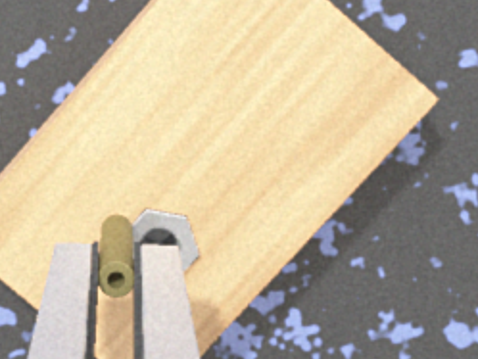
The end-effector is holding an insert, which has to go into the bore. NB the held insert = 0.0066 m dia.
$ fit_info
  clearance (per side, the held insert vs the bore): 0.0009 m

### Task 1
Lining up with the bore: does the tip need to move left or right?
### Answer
right
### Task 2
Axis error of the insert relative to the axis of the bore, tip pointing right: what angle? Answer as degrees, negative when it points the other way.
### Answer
0
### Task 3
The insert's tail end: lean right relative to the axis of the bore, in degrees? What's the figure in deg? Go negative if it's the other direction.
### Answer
0
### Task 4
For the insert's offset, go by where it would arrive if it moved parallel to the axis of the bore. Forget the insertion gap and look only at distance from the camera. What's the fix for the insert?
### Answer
Move it away from the camera.
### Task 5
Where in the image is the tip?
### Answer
(116, 229)
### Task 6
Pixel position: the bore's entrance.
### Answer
(159, 248)
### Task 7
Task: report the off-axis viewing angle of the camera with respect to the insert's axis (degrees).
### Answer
17°
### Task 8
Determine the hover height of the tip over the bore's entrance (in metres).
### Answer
0.0048 m
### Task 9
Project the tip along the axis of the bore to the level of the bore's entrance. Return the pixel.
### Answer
(116, 223)
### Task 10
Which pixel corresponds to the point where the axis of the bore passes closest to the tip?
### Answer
(160, 255)
